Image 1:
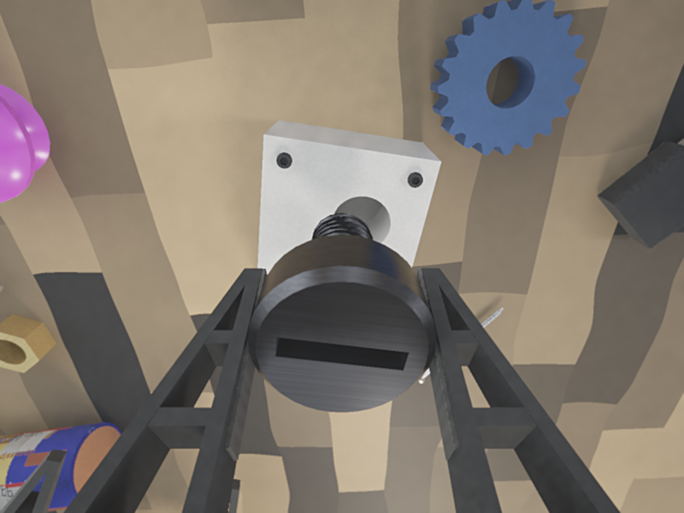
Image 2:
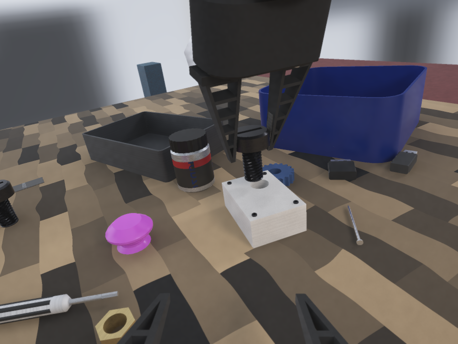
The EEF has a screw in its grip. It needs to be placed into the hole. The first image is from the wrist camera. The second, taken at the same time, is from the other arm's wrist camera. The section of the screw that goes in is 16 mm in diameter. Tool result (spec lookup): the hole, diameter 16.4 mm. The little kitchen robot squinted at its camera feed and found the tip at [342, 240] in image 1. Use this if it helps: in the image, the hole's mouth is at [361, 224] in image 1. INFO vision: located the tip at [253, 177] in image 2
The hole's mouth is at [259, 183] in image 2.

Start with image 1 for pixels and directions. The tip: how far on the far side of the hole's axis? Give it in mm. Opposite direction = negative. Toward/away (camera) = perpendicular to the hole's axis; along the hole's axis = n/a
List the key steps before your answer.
Image 1: tip at [342, 240], hole at [361, 224]
Image 2: tip at [253, 177], hole at [259, 183]
Let g be the gap along the axis, d the offset away from image 1's camera, and s the offset to the right in image 1
s ≈ -5.4 mm
In image 1 it looks 3.5 mm out along the axis: 0.4 g + 0.92 d + 0.06 s = 3.5
In image 2 it looks 5.4 mm out along the axis: 0.88 g - 0.4 d + 0.27 s = 5.4
Solving: g = 8.1 mm, d = 0.6 mm
Answer: +0.6
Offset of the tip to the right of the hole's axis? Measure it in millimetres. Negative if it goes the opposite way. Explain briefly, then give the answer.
Tip at [342, 240], hole at [361, 224]
Gap along the axis ≈ 8.1 mm
Pushed straight in, it lands at [342, 227]
Its miss has a component of 19.4 px to the left
Scale that way ≈ 3.61 px/mm
Offset = 19.4 / 3.61 = 5.4 mm
Answer: -5.4
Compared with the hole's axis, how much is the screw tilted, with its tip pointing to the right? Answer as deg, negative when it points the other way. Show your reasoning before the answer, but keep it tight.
Tip at [342, 240]
30 mm back along its center line: [342, 310]
If it were straight, that would be at [342, 310]
The difference has a component of 0.0 px to the right
At about 5.39 px/mm, that's 0.0 / 5.39 = 0.0 mm
Its back end leans asin(0.0 / 30) = 0° that way
Answer: 0
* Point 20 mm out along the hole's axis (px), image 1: [365, 259]
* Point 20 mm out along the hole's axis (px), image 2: [257, 162]
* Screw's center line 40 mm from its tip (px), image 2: [249, 132]
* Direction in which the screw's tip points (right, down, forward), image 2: [0.12, 0.89, 0.45]
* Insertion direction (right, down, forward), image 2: [0.12, 0.89, 0.45]
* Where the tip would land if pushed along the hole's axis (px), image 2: [254, 186]
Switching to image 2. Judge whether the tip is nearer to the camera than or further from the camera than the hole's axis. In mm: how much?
Nearer, 3.5 mm
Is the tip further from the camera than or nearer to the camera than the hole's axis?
Nearer
